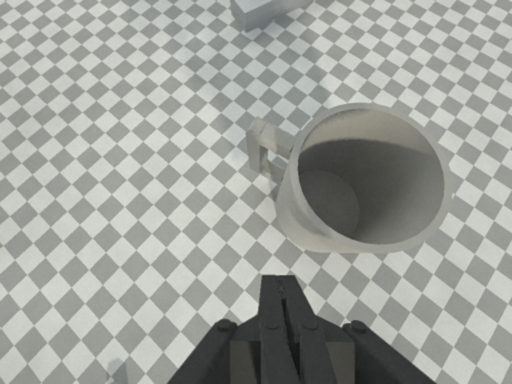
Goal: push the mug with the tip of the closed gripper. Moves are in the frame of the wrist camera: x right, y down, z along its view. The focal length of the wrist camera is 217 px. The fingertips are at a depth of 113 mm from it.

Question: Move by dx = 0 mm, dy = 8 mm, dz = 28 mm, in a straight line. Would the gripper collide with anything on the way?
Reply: No.

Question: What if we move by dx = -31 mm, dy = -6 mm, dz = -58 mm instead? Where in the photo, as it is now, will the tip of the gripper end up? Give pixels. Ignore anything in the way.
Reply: (179, 369)

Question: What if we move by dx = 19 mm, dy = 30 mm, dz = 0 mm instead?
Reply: (315, 348)

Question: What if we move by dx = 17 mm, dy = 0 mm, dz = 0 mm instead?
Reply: (311, 291)
